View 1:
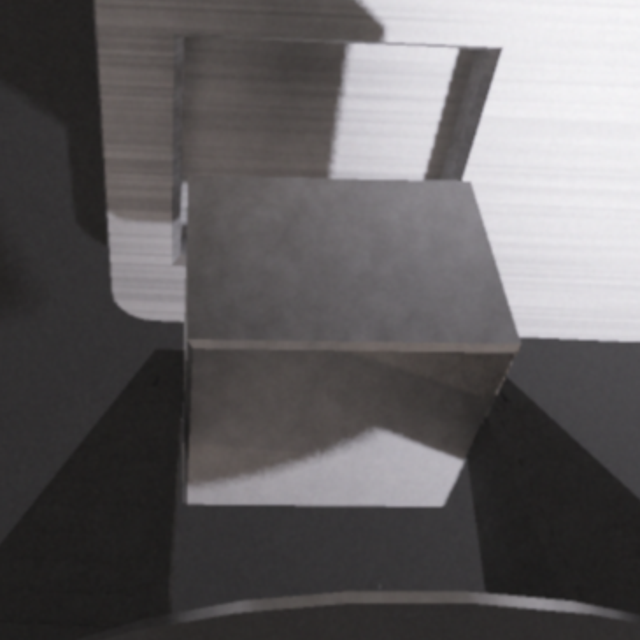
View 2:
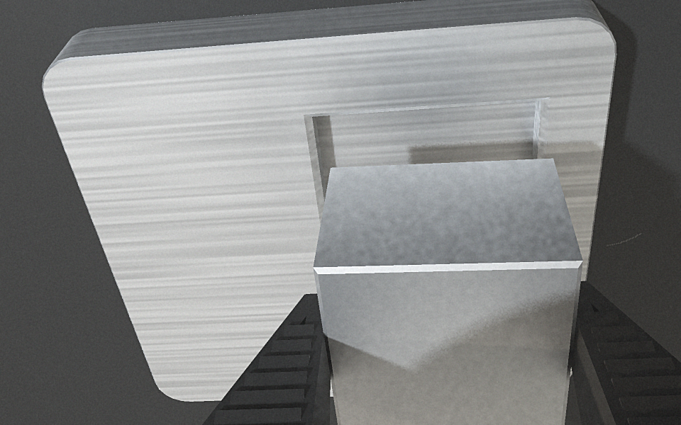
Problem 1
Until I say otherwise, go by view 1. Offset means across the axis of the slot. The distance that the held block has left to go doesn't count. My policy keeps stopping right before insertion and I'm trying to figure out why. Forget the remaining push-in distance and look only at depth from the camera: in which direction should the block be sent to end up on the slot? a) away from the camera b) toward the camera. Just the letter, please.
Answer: b
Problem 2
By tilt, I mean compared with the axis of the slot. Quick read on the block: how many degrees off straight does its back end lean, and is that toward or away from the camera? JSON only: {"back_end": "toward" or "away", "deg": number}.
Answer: {"back_end": "away", "deg": 3}
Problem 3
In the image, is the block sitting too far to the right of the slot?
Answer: No
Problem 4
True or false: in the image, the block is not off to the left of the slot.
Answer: False
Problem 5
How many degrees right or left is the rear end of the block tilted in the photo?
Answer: 2° right.
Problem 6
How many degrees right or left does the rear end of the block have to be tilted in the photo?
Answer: 2° left.
